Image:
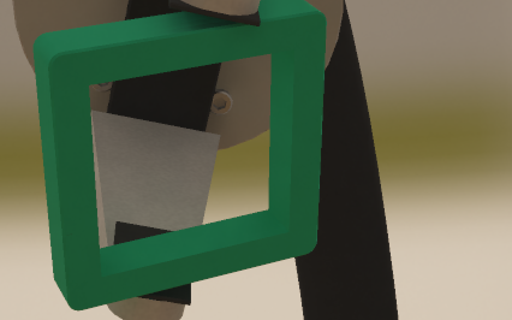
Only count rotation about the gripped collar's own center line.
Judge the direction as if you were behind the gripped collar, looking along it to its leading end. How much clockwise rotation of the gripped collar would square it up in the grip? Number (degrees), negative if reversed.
-13
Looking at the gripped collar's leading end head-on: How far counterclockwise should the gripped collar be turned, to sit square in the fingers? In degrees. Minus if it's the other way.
-13
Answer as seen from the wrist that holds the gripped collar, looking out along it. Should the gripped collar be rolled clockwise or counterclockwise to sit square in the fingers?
Counterclockwise
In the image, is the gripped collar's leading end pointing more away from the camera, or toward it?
Toward
